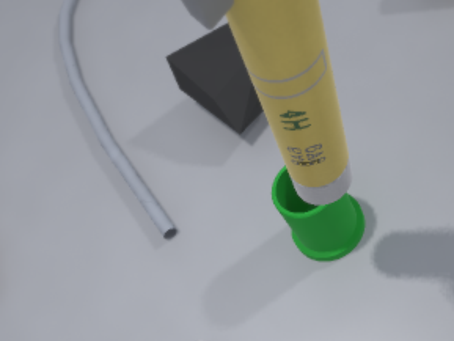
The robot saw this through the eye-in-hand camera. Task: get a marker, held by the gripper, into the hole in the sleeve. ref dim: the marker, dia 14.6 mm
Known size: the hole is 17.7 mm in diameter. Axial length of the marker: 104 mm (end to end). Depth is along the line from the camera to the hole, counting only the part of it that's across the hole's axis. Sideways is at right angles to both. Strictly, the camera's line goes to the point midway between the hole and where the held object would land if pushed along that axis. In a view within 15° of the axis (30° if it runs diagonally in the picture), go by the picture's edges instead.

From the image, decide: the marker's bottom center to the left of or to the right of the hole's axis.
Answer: Right
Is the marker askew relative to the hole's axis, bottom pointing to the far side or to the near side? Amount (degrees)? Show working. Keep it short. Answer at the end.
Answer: If it were straight, the marker would be seen about 33° from end-on
It's seen about 29° from end-on
Its rear end leans 33 - 29 = 4° to the near side, so its bottom points to the far side
Final answer: Far side, 4°
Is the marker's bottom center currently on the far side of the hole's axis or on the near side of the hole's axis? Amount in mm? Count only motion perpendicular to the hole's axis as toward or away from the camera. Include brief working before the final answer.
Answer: Bottom at (323, 180), hole at (303, 185)
Gap along the axis ≈ 20.8 mm
Pushed straight in, it lands at (342, 216)
Its miss has a component of 46.2 px to the near side
Scale that way ≈ 2.95 px/mm
Offset = 46.2 / 2.95 = 15.7 mm
Final answer: Near side, 15.7 mm
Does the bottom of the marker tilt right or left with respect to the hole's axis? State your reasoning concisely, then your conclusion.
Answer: Bottom at (323, 180)
50 mm back along its center line: (282, 40)
If it were straight, that would be at (250, 40)
The difference has a component of 27.5 px right
At about 6.03 px/mm, that's 27.5 / 6.03 = 4.6 mm
Its rear end leans asin(4.6 / 50) = 5° that way, so its bottom points left
Final answer: Left
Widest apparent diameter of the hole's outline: 61 px
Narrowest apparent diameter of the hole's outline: 49 px
